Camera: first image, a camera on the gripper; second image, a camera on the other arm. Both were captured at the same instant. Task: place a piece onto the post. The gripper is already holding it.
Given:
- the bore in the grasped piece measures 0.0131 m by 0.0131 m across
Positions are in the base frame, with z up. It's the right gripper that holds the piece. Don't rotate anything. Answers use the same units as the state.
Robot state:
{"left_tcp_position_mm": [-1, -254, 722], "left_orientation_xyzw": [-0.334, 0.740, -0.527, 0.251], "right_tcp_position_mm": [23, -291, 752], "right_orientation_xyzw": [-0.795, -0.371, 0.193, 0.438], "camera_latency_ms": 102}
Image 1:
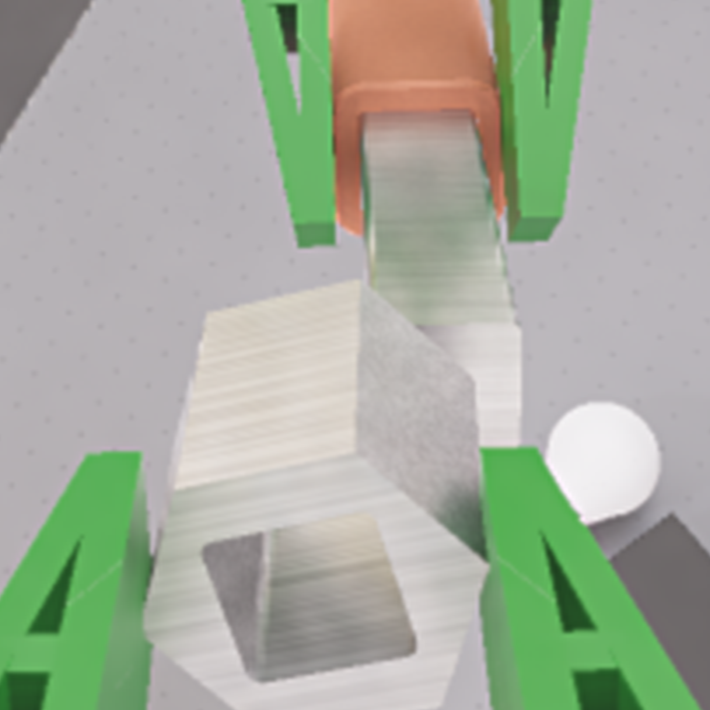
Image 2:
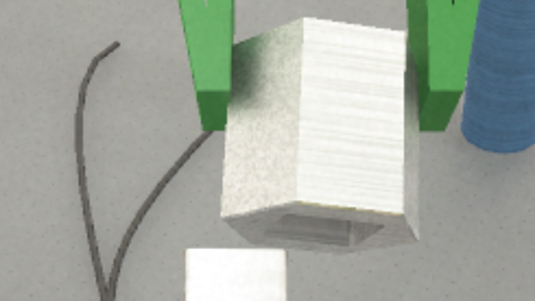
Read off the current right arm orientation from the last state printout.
[-0.795, -0.371, 0.193, 0.438]

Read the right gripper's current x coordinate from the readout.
23
